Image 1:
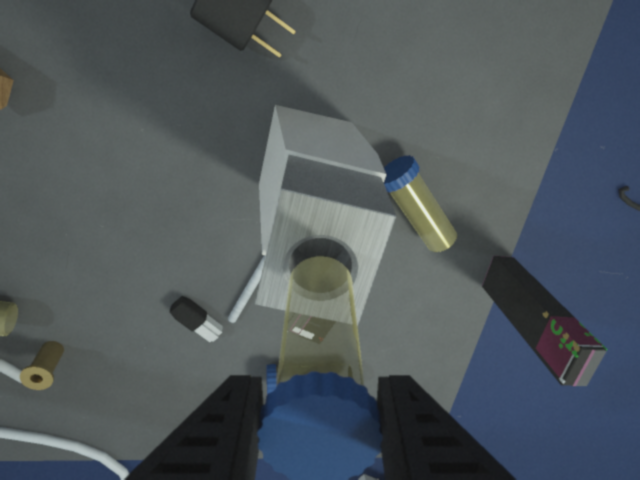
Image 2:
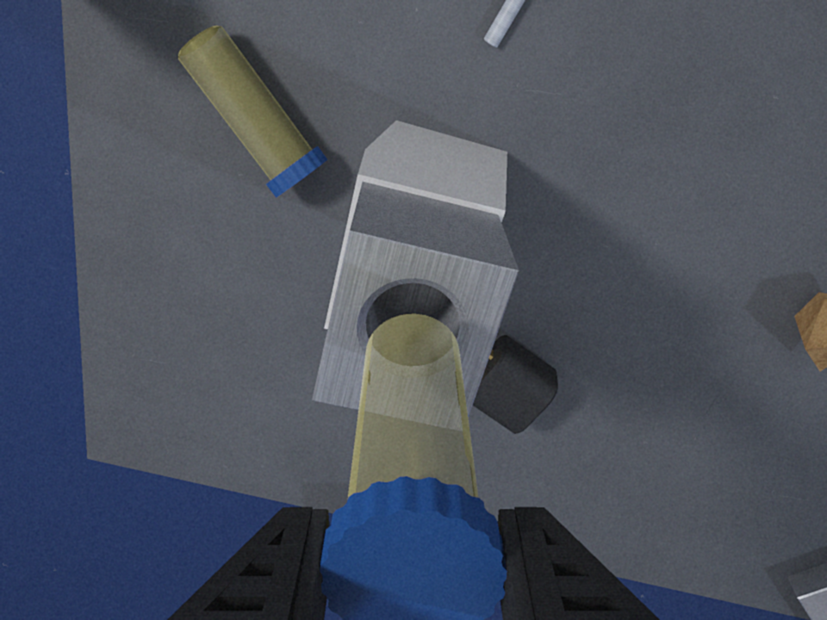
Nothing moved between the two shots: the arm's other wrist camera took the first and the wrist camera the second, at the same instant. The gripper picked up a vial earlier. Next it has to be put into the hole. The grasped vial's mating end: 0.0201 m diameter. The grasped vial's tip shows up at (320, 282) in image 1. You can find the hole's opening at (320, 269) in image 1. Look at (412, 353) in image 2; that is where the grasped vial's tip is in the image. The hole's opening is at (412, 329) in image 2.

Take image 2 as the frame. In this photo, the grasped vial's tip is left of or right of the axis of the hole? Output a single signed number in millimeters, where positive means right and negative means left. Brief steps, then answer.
Tip at (412, 353), hole at (412, 329)
Gap along the axis ≈ 9.9 mm
Pushed straight in, it lands at (412, 332)
Its miss has a component of 0.0 px left
Scale that way ≈ 4.38 px/mm
Offset = 0.0 / 4.38 = 0.0 mm
Answer: 0.0

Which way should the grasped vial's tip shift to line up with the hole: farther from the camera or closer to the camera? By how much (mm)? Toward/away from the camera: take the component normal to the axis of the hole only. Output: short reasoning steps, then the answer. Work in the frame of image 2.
Image 2: tip at (412, 353), hole at (412, 329)
Image 1: tip at (320, 282), hole at (320, 269)
Let g be the gap along the axis, d the offset away from image 2's camera, and s the offset to the right in image 2
s ≈ 0.0 mm
In image 2 it looks 5.1 mm out along the axis: 0.46 g + 0.89 d = 5.1
In image 1 it looks 4.4 mm out along the axis: 0.49 g - 0.87 d = 4.4
Solving: g = 10.0 mm, d = 0.6 mm
Answer: closer, 0.6 mm
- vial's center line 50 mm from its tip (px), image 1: (320, 400)
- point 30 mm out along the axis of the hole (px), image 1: (320, 321)
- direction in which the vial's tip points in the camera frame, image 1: [0.00, -0.43, 0.90]
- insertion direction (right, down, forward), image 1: [0.00, -0.44, 0.90]
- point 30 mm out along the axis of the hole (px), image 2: (412, 403)
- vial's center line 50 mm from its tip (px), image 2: (413, 521)
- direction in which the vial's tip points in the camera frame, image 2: [0.00, -0.44, 0.90]
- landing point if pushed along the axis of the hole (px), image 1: (320, 267)
